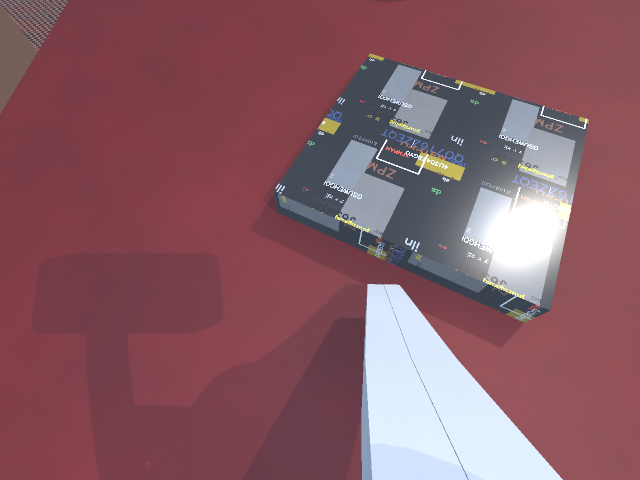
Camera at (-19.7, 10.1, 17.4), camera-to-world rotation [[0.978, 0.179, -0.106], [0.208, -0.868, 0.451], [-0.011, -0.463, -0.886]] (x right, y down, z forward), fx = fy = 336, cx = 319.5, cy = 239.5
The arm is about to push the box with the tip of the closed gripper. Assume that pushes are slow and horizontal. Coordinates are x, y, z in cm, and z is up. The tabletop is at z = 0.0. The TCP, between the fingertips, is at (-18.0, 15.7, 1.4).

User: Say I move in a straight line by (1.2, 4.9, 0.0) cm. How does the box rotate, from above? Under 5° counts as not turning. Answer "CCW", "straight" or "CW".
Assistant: straight
